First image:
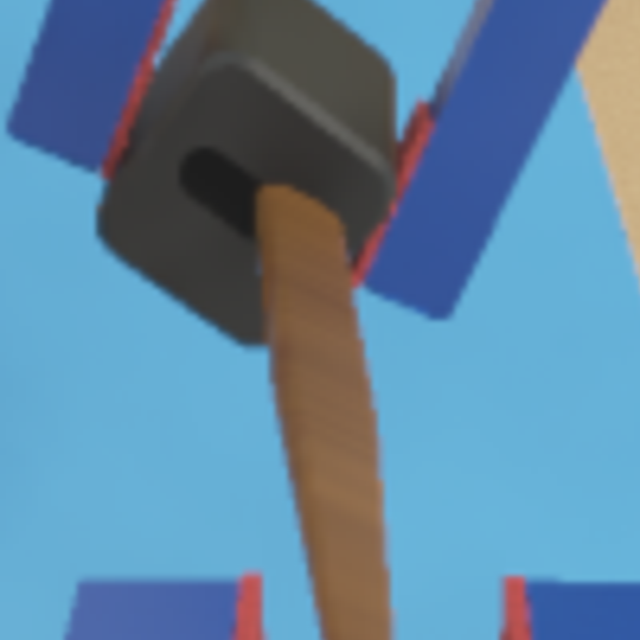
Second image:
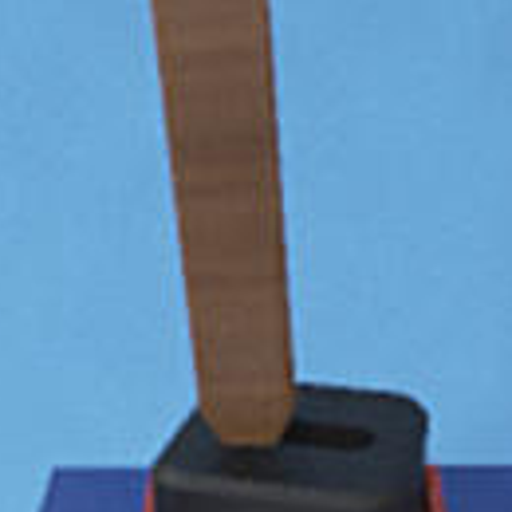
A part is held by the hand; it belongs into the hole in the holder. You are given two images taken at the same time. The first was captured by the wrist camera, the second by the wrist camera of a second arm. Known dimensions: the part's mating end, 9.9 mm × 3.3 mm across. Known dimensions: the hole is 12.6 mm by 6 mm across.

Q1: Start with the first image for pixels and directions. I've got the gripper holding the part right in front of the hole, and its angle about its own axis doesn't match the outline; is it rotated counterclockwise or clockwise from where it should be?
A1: It's rotated 9.3° counterclockwise from where it should be.
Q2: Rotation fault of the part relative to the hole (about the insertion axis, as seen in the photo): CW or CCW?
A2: CCW
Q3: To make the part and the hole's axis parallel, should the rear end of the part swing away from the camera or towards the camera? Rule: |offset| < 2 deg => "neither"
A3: neither
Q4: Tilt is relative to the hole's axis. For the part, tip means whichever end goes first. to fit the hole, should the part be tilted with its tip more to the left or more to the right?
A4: right
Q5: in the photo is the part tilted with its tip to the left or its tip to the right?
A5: left
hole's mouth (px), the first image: (231, 194)
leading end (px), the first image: (296, 201)
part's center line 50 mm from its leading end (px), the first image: (325, 407)
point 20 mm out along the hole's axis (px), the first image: (217, 266)
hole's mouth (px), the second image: (315, 434)
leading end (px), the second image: (250, 440)
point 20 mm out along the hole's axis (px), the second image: (320, 240)
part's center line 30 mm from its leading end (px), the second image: (222, 133)
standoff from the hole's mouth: 0.4 mm
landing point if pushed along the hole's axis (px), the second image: (250, 443)
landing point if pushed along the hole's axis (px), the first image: (296, 200)
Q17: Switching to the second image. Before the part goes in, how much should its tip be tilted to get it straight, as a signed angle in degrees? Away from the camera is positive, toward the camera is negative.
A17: -2.3°
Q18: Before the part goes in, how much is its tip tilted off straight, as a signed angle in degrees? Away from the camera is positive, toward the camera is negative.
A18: +2.3°
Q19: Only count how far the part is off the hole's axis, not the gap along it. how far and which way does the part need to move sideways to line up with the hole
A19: 6.6 mm right
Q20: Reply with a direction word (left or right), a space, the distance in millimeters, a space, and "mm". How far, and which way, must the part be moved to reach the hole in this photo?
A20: right 6.6 mm
